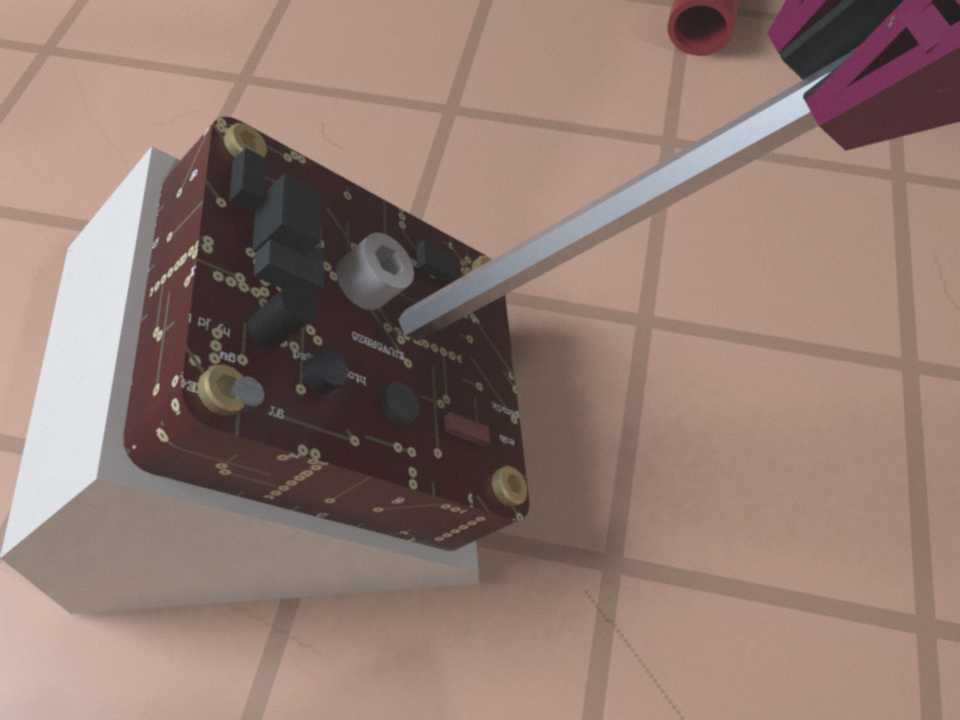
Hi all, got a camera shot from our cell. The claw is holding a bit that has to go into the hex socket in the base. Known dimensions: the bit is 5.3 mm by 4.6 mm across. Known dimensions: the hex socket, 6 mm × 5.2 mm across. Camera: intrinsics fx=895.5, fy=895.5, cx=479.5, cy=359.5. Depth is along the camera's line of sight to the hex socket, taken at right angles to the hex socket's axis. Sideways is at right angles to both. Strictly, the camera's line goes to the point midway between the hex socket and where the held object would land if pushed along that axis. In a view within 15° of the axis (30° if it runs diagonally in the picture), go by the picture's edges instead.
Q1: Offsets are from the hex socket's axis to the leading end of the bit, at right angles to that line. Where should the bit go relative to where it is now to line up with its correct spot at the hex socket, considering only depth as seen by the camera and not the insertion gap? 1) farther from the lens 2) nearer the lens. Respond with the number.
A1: 1
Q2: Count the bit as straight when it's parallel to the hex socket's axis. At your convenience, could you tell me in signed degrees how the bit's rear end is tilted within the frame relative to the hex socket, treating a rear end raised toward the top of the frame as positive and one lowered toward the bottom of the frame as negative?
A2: -5°
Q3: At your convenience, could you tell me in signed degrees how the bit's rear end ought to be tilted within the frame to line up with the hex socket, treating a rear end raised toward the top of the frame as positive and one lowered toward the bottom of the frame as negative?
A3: +5°
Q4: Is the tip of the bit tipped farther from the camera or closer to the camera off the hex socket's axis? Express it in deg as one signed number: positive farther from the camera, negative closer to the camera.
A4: 4
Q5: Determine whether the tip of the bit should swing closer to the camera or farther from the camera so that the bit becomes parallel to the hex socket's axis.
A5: closer
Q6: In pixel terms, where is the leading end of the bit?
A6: [410, 326]
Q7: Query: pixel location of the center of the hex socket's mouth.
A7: [389, 260]
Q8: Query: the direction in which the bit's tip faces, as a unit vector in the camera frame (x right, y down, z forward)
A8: [-0.70, 0.34, 0.62]
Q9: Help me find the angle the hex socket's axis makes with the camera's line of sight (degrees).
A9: 53 degrees
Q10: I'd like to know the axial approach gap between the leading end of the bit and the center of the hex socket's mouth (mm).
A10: 0.4 mm
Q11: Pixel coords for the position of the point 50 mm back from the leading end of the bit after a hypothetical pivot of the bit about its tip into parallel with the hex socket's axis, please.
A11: [671, 138]
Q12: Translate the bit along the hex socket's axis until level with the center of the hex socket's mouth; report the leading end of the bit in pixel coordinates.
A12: [408, 327]
